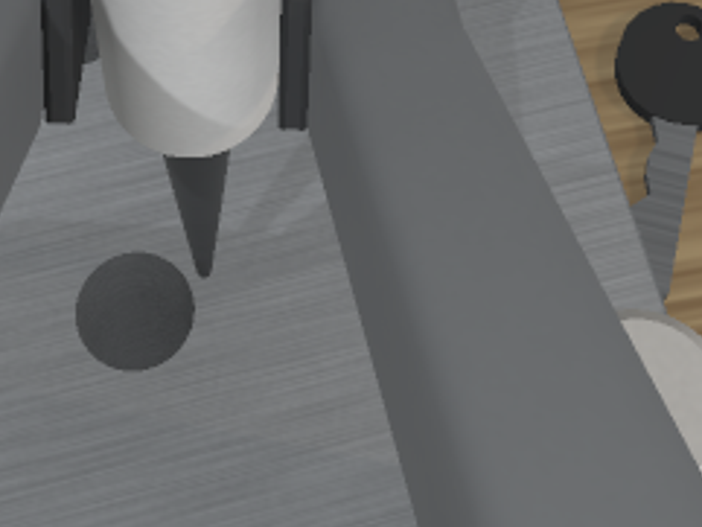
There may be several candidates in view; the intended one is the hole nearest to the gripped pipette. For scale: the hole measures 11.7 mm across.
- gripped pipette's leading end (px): x=204, y=270
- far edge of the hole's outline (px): x=127, y=253
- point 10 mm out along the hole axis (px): x=128, y=278
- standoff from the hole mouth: 5 mm
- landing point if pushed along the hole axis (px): x=205, y=285

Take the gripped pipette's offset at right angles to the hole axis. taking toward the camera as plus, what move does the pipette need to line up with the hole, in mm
+1 mm

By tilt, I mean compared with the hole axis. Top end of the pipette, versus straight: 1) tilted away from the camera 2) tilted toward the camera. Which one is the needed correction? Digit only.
1

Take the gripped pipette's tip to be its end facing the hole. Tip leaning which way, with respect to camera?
Away from the camera.
